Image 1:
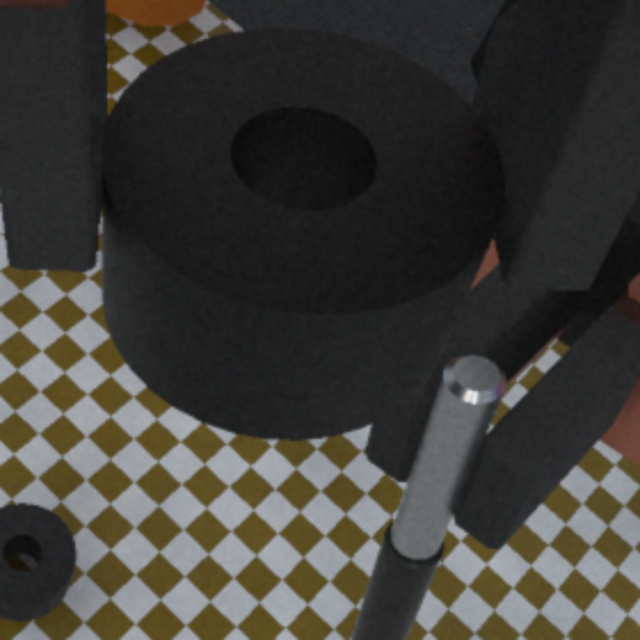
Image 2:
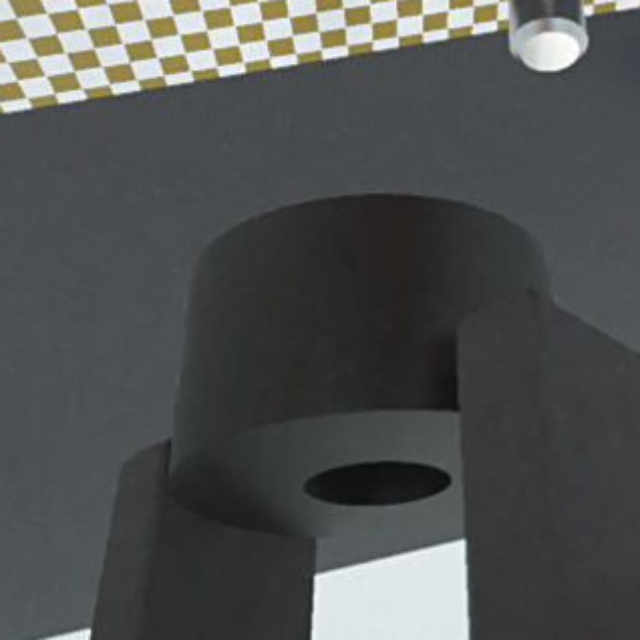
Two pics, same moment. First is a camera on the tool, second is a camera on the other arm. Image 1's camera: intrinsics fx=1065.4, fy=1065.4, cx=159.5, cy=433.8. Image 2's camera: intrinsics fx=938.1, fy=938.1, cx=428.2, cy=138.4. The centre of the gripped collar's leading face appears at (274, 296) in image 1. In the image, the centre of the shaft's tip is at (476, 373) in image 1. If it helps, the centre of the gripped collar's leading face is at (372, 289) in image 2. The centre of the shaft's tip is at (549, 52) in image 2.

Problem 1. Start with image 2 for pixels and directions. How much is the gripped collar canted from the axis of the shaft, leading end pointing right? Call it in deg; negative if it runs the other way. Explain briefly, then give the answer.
Leading end at (372, 289)
20 mm back along its center line: (377, 466)
If it were straight, that would be at (363, 467)
The difference has a component of 13.9 px right
At about 9.83 px/mm, that's 13.9 / 9.83 = 1.4 mm
Its tail end leans asin(1.4 / 20) = 4° that way, so its leading end points left
Answer: -4
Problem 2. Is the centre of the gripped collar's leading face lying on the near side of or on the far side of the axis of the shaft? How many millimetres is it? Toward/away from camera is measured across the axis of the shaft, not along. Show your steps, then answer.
Image 2: leading end at (372, 289), shaft at (549, 52)
Image 1: leading end at (274, 296), shaft at (476, 373)
Let g be the gap along the axis, d the offset away from image 2's camera, and s the offset to the right in image 2
s ≈ -19.8 mm
In image 2 it looks 24.9 mm out along the axis: 0.75 g + 0.65 d + 0.08 s = 24.9
In image 1 it looks 1.2 mm out along the axis: 0.65 g - 0.72 d - 0.22 s = 1.2
Solving: g = 17.7 mm, d = 20.3 mm
Answer: Far side, 20.3 mm
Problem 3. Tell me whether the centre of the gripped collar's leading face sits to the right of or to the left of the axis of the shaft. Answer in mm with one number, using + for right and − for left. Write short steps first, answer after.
Leading end at (372, 289), shaft at (549, 52)
Gap along the axis ≈ 17.7 mm
Pushed straight on, it lands at (378, 161)
Its miss has a component of 170.6 px left
Scale that way ≈ 8.61 px/mm
Offset = 170.6 / 8.61 = 19.8 mm
Answer: -19.8
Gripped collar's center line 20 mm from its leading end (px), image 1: (300, 170)
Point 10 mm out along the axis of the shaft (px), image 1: (495, 324)
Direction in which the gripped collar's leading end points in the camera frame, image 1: [-0.04, 0.54, 0.84]
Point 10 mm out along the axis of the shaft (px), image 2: (555, 126)
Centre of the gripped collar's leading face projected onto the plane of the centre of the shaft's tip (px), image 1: (264, 387)
